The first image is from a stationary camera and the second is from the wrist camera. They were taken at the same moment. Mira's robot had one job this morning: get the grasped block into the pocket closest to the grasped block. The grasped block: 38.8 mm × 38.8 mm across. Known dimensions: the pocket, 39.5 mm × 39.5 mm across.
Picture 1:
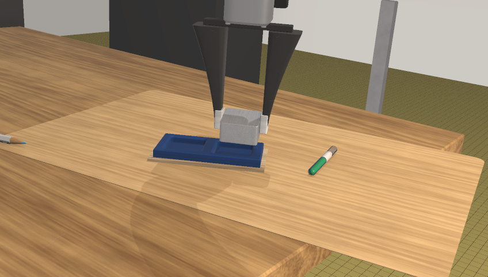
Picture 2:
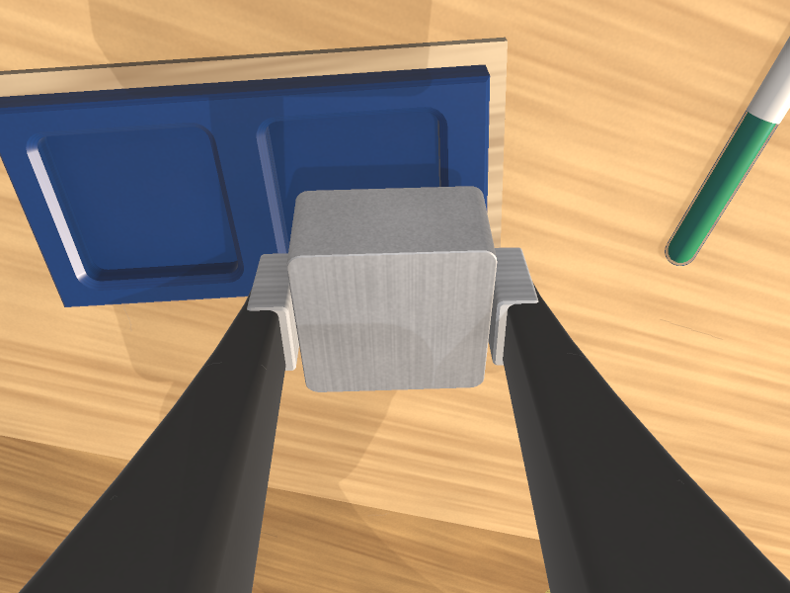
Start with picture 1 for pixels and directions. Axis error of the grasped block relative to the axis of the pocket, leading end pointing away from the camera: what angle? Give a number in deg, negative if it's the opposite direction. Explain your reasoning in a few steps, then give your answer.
If it were straight, the grasped block would be seen about 71° from end-on
It's seen about 64° from end-on
Its tail end leans 71 - 64 = 7° nearer to the camera, so its leading end points further from the camera
Answer: 7
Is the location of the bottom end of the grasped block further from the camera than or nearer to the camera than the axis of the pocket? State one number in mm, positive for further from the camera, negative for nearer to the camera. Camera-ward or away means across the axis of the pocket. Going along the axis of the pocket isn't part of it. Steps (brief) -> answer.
Picture 1: leading end at (240, 135), pocket at (233, 147)
Picture 2: leading end at (391, 260), pocket at (358, 199)
Let g be the gap along the axis, d the offset away from picture 1's camera, and s the offset to the right in picture 1
s ≈ 6.5 mm
In picture 1 it looks 13.5 mm out along the axis: 0.94 g + 0.34 d = 13.5
In picture 2 it looks 13.1 mm out along the axis: 0.46 g - 0.86 d - 0.2 s = 13.1
Solving: g = 17.1 mm, d = -7.6 mm
Answer: -7.6
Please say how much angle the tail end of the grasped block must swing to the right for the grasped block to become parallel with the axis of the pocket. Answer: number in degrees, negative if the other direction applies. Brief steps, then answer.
Leading end at (240, 135)
20 mm back along its center line: (241, 118)
If it were straight, that would be at (241, 117)
The difference has a component of 0.2 px to the left
At about 0.97 px/mm, that's 0.2 / 0.97 = 0.2 mm
Its tail end leans asin(0.2 / 20) = 1° that way, so its leading end points to the right
Answer: 1
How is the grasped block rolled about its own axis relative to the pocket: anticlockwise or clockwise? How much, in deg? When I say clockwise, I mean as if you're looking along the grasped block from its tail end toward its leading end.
clockwise, 2°
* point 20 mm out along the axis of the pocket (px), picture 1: (234, 130)
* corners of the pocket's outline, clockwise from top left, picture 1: (217, 140), (253, 143), (250, 156), (212, 152)
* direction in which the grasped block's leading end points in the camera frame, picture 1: [-0.06, 0.89, 0.44]
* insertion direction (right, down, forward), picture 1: [-0.07, 0.94, 0.33]
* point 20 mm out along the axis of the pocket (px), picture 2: (356, 242)
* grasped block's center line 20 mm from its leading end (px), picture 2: (393, 324)
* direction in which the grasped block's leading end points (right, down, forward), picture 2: [-0.03, -0.68, 0.73]
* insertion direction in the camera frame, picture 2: [-0.02, -0.58, 0.81]
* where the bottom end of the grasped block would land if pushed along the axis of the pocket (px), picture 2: (390, 223)
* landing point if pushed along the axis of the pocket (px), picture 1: (239, 150)
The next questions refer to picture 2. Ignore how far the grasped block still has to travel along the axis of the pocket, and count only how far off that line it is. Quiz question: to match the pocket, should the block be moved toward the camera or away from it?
Toward it
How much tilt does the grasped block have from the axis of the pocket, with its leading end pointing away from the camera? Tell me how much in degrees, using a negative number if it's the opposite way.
-7
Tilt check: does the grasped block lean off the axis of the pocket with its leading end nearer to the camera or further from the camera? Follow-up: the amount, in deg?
nearer, 7°
